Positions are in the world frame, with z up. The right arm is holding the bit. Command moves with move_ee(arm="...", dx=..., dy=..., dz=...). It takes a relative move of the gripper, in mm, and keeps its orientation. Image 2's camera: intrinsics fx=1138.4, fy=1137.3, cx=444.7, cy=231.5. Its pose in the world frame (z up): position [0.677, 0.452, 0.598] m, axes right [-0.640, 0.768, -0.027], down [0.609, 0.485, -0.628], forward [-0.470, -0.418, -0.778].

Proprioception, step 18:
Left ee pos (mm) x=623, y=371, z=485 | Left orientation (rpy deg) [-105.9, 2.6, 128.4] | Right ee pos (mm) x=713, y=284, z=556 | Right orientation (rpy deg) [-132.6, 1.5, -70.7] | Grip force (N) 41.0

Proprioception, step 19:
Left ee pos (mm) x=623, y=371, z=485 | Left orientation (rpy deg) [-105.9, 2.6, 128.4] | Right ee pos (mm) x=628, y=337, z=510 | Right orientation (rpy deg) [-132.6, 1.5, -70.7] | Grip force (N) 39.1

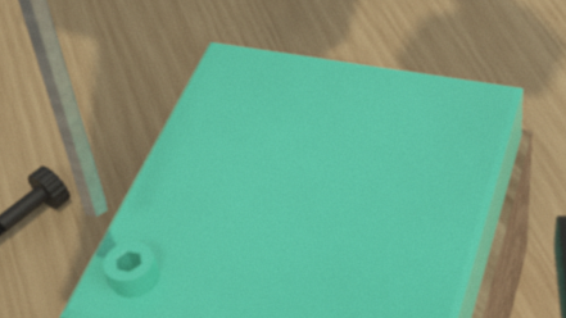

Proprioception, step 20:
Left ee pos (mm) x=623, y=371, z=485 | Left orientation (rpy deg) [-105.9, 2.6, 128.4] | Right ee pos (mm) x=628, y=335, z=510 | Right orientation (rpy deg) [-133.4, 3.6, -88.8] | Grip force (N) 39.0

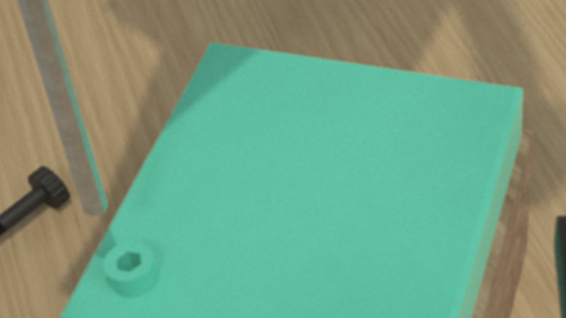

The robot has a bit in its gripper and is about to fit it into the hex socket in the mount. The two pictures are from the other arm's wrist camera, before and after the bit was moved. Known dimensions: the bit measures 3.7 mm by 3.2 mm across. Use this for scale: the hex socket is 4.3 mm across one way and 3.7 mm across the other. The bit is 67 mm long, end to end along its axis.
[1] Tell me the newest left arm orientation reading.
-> [-105.9, 2.6, 128.4]
